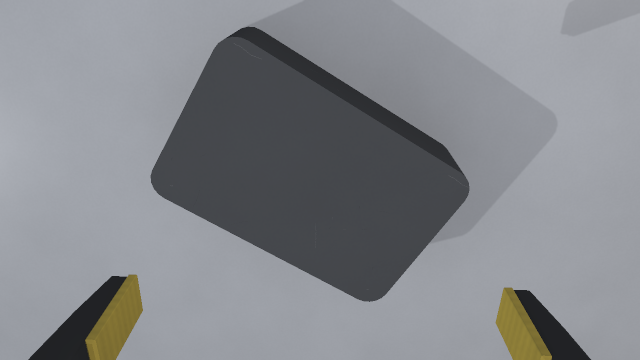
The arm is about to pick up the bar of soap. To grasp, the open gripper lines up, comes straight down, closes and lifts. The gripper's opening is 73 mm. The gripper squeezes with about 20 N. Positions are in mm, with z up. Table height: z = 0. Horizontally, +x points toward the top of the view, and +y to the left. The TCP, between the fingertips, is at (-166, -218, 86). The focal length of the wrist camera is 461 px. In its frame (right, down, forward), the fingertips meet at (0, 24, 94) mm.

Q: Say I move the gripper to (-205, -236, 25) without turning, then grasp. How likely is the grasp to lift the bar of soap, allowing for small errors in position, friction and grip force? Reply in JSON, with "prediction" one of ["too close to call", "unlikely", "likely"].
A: {"prediction": "unlikely"}

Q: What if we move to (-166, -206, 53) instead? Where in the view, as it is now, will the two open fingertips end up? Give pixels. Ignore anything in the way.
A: (142, 213) and (412, 222)

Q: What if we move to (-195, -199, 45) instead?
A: (145, 282) and (378, 290)
